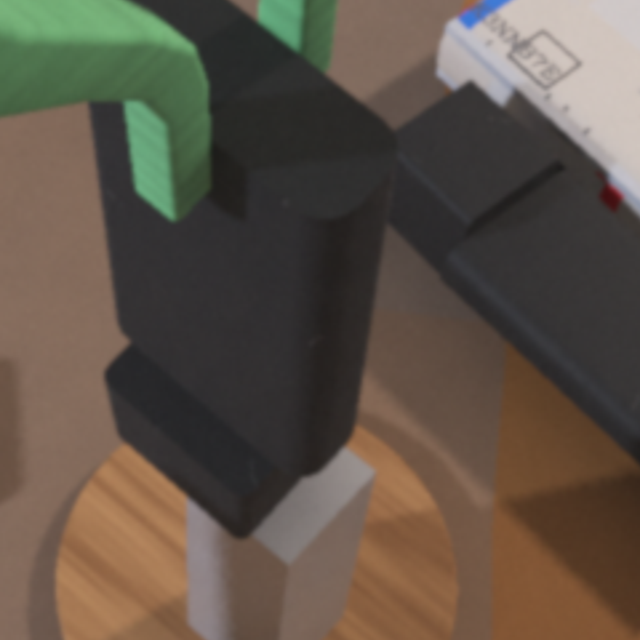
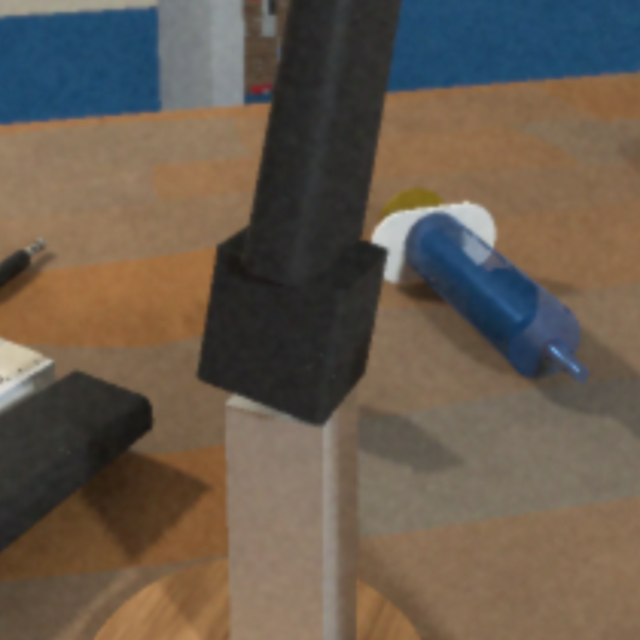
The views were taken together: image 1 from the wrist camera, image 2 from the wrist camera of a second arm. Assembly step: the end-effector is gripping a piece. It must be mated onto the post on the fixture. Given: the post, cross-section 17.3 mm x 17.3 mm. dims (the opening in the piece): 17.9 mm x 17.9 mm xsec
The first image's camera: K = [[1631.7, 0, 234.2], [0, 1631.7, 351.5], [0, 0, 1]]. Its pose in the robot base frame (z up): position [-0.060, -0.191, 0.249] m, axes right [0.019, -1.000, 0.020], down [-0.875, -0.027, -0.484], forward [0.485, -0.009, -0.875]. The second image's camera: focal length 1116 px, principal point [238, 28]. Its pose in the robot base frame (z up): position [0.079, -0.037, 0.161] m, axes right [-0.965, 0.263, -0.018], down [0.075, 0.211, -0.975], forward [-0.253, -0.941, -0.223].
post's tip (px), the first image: [281, 475]
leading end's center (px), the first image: [234, 424]
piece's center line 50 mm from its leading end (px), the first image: [234, 276]
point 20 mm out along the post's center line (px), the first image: [289, 404]
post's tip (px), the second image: [293, 390]
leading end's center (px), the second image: [282, 375]
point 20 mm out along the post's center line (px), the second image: [292, 281]
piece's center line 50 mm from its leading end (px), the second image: [334, 79]
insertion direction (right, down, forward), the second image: [0.02, 0.97, 0.22]
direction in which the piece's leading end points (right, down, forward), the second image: [-0.15, 0.97, 0.19]
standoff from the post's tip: 6.8 mm
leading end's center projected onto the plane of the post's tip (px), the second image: [283, 413]
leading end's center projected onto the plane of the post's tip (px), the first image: [233, 448]
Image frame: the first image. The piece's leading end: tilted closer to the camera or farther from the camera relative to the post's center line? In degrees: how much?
farther, 10 degrees
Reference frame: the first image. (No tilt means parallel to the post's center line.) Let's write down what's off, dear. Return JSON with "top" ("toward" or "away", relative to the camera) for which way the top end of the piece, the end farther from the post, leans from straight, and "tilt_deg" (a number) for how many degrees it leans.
{"top": "toward", "tilt_deg": 10}
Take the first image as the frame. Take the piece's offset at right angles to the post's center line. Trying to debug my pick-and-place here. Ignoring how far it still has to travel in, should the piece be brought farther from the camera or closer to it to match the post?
Closer
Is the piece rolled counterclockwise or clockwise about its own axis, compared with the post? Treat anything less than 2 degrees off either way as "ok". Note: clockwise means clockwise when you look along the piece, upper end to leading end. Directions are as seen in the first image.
ok
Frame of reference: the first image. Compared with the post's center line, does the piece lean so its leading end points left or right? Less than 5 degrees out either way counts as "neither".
neither
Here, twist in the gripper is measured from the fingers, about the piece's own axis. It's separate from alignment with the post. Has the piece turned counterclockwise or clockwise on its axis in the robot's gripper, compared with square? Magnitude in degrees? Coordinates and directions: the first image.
0 degrees
